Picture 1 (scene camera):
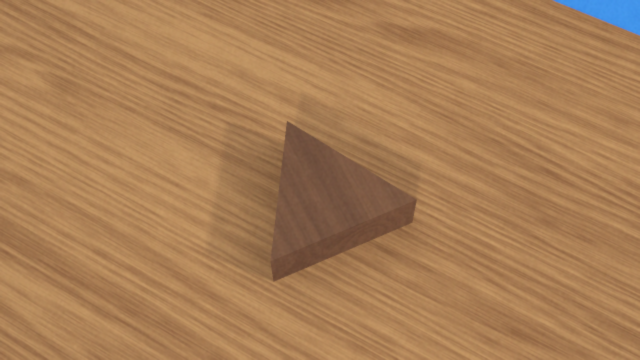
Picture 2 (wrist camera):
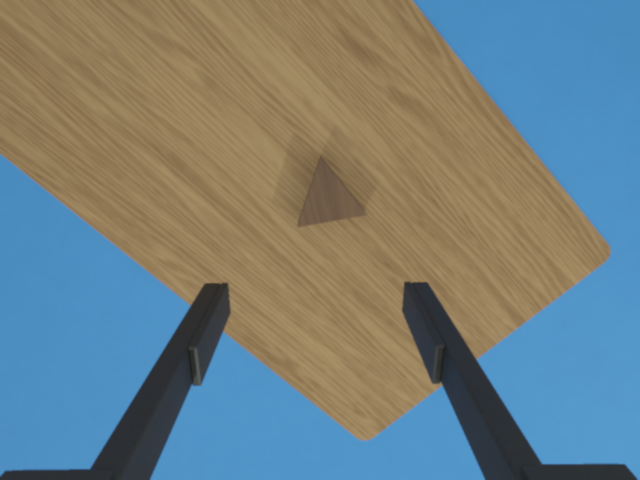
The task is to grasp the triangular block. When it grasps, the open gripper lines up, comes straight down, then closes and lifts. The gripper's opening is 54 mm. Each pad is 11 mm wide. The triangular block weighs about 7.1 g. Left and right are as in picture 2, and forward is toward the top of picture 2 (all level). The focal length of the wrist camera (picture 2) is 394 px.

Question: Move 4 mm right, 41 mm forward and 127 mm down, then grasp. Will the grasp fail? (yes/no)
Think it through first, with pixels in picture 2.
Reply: Open fingertips: (275, 132) and (368, 132)
Their height above the table: 9 mm
Way in: clear.
Between the pads: nothing. They close 9 mm to the side of it.
Answer: yes
